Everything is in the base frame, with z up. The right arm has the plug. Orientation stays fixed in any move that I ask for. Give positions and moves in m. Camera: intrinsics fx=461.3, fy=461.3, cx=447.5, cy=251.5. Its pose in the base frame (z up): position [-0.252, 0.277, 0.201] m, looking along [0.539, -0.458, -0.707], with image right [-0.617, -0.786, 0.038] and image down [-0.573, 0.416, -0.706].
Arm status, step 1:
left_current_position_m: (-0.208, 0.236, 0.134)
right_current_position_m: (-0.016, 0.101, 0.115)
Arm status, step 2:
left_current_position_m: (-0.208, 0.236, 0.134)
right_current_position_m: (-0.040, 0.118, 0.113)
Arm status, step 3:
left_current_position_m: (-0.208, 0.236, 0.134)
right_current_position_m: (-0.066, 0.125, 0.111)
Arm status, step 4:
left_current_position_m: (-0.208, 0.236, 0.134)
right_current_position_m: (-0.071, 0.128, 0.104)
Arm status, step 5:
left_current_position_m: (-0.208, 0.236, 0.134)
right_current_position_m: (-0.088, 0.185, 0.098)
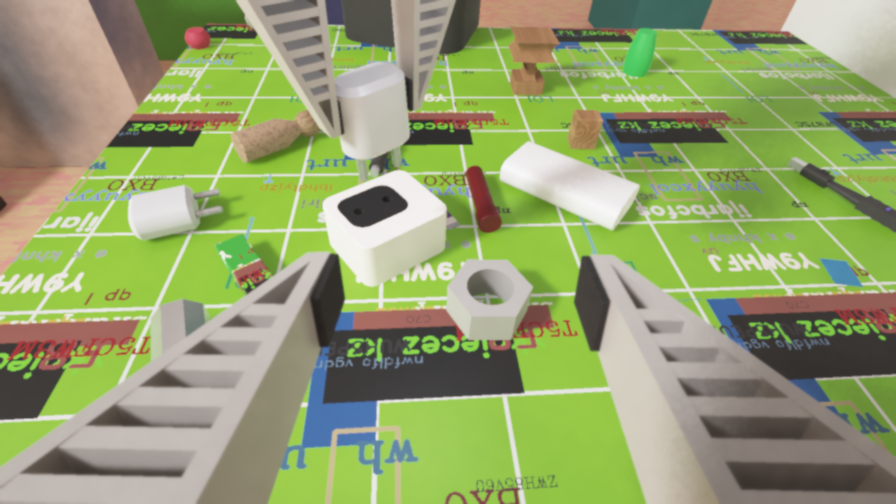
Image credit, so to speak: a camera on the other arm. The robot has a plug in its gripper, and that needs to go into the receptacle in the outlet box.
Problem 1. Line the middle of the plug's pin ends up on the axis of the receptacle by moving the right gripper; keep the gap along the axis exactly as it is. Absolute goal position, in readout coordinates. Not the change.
(-0.067, 0.180, 0.098)
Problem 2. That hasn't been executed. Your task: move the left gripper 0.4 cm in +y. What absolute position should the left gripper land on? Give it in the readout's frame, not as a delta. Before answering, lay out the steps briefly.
Now at (-0.208, 0.236, 0.134)
Move by (0.000, 0.004, 0.000)
x: -0.208 + 0.000 = -0.208
y: 0.236 + 0.004 = 0.240
z: 0.134 + 0.000 = 0.134
Final answer: (-0.208, 0.240, 0.134)
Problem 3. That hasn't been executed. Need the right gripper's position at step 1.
(-0.016, 0.101, 0.115)
